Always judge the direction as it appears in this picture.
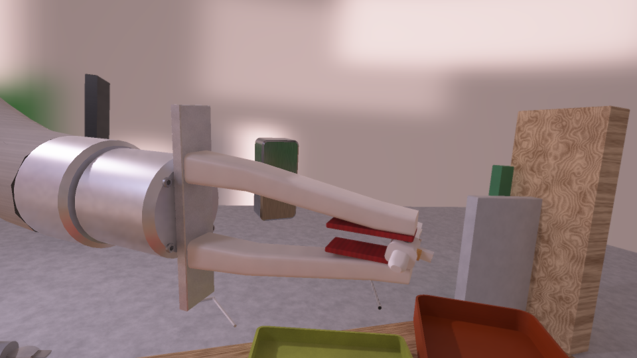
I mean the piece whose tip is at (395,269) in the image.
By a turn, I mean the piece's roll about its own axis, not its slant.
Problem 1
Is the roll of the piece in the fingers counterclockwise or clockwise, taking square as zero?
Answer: clockwise
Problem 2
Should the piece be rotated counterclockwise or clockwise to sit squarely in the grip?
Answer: counterclockwise
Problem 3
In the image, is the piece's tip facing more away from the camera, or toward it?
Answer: toward
